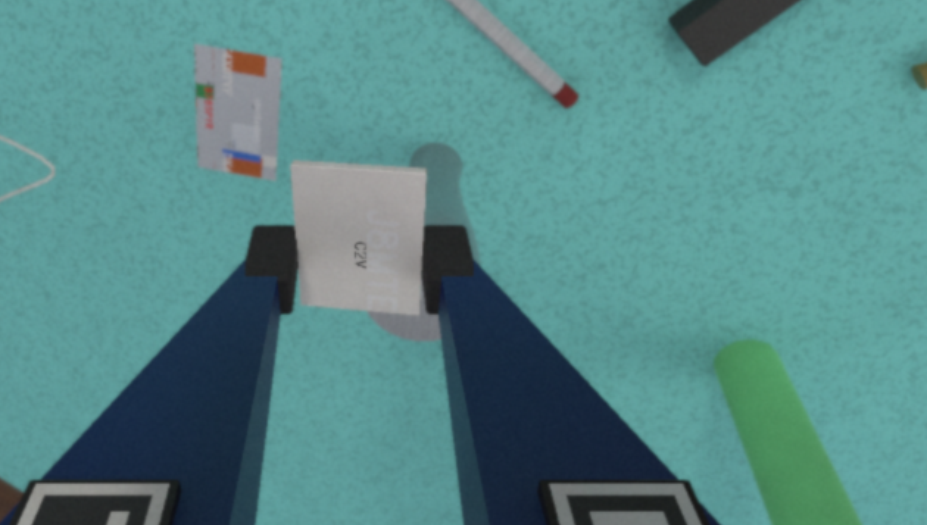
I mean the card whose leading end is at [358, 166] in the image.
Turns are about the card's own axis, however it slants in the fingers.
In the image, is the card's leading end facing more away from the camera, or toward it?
Toward
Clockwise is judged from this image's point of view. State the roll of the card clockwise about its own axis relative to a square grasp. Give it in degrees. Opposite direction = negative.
9
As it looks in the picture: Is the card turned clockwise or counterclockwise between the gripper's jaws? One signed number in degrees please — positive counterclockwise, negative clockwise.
-9
